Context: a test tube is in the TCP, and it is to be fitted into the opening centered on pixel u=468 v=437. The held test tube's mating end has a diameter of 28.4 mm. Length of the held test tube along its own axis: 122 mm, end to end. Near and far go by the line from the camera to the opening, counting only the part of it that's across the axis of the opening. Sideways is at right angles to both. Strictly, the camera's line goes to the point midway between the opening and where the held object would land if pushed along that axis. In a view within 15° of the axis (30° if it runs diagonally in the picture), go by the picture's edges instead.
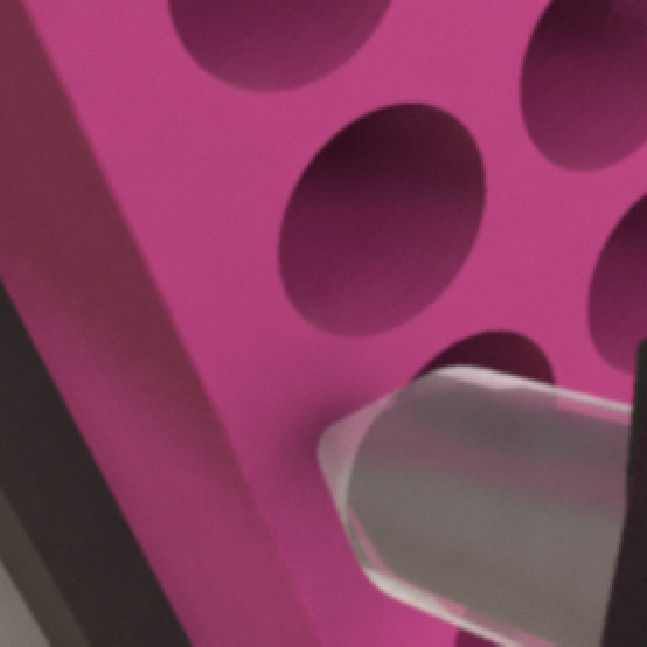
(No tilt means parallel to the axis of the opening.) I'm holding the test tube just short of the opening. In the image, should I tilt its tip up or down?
Up

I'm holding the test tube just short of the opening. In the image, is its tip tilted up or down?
Down

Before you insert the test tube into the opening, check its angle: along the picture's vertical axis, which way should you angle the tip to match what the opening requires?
Up

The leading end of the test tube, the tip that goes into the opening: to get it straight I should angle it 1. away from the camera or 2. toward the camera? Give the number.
2

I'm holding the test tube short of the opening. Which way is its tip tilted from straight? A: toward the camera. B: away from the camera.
B

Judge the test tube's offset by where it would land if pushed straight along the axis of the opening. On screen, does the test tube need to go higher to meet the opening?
Yes

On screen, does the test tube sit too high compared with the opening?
No

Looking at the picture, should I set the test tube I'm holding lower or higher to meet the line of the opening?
higher

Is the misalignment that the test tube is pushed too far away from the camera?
No

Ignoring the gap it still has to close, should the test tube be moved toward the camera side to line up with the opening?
No

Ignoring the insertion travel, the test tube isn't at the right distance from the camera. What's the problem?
It's too close to the camera.
